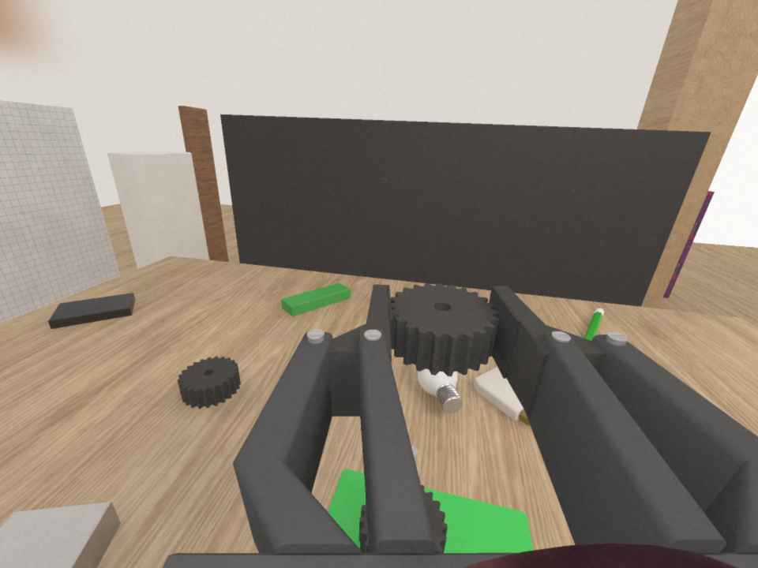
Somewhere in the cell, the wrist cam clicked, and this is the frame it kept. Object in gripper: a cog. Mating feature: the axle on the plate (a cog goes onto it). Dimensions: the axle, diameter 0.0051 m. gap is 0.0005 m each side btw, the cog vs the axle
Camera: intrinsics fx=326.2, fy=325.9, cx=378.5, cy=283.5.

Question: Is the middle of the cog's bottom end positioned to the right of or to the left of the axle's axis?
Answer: Right

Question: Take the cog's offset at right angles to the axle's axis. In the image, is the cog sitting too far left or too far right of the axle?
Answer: Right

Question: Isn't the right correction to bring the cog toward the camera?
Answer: Yes

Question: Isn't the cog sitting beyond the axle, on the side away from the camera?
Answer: Yes

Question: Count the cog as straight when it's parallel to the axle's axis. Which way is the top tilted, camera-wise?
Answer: Toward the camera.

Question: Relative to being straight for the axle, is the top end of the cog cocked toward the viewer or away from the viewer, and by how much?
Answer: Toward the viewer, 3°

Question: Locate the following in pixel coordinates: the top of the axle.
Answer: [411, 450]

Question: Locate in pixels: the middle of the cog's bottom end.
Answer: [438, 341]

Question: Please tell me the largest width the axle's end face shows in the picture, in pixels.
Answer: 13 px

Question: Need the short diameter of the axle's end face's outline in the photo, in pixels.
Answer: 11 px

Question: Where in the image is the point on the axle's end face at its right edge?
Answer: [417, 452]

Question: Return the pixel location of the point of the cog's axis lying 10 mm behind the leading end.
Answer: [441, 318]

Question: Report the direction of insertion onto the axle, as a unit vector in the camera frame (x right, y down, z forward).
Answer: [-0.04, 0.92, 0.39]

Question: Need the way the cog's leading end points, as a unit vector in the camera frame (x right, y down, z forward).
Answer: [-0.02, 0.90, 0.43]

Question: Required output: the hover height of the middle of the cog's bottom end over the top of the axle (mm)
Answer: 43 mm

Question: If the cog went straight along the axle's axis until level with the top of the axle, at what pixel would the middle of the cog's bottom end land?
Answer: [427, 425]

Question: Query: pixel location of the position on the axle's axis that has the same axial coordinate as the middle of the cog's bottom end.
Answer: [421, 361]
